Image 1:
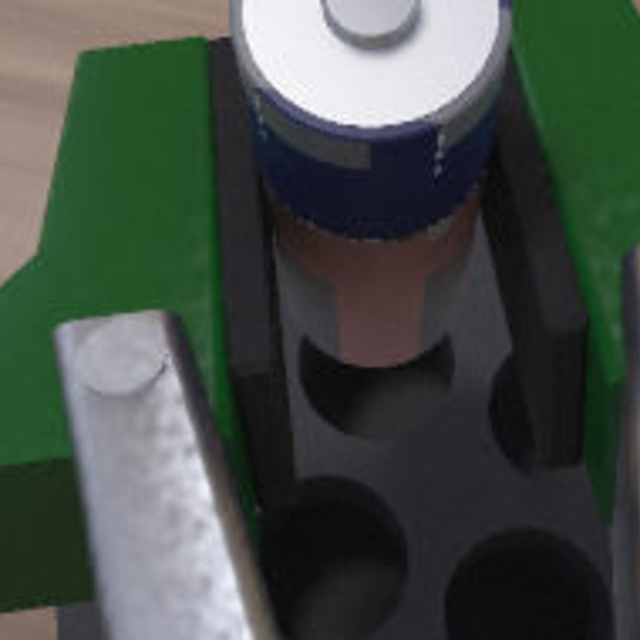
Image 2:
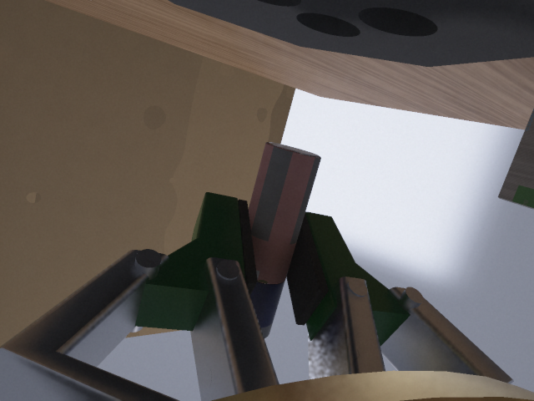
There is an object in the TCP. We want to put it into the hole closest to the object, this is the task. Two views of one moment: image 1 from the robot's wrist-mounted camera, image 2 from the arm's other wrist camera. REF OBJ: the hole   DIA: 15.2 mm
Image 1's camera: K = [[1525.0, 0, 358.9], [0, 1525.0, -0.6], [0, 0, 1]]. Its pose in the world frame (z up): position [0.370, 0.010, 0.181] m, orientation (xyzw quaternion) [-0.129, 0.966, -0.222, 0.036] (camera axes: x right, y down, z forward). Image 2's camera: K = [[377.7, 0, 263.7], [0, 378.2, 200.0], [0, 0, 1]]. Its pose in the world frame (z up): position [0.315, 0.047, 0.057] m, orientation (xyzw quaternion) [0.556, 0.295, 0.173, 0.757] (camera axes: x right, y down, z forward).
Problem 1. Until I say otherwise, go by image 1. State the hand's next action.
It's lined up and straight, so slide it straight in.
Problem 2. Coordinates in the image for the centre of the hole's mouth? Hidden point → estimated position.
(375,360)
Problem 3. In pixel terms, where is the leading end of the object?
(374,278)
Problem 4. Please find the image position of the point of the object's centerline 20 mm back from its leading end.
(373,197)
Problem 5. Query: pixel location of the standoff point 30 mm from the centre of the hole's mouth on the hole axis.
(374,275)
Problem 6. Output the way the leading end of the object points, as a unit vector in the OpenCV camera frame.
[0.01, 0.44, 0.90]
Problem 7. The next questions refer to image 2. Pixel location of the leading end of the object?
(293,148)
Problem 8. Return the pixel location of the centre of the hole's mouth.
(328,25)
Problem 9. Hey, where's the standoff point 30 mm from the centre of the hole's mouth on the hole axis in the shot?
(293,151)
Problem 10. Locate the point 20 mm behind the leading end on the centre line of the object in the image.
(272,224)
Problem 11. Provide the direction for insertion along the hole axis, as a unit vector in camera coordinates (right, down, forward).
[0.25, -0.94, -0.21]
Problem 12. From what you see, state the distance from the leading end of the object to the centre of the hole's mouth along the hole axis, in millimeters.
29.3
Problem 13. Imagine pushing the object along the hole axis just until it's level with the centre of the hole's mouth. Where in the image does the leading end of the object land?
(328,25)
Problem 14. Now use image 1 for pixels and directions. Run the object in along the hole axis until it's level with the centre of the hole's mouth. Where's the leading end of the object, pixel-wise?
(376,360)
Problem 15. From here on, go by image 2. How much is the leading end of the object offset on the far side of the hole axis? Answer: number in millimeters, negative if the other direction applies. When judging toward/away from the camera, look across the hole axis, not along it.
-0.1
